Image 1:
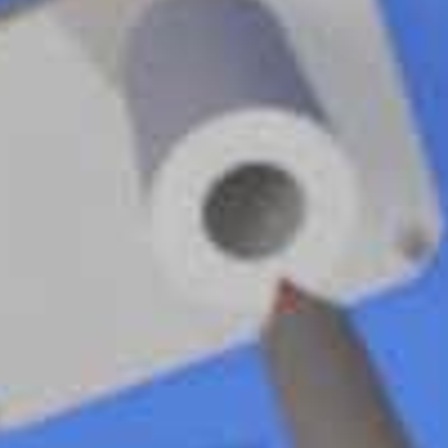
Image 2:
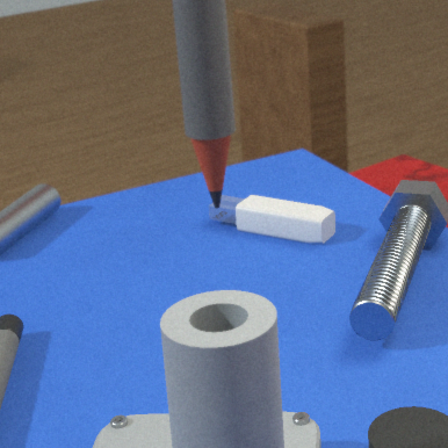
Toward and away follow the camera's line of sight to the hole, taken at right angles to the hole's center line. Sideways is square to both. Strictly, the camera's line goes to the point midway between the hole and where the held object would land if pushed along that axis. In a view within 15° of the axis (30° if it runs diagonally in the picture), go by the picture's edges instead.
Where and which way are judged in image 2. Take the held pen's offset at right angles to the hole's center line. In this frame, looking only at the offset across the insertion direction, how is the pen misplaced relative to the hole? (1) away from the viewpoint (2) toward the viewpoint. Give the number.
2
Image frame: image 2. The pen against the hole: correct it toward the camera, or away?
away
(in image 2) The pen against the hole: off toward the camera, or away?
toward the camera
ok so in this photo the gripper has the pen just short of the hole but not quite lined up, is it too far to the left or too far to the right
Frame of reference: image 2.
too far to the right
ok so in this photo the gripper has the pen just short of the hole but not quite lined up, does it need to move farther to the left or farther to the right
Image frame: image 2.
farther to the left
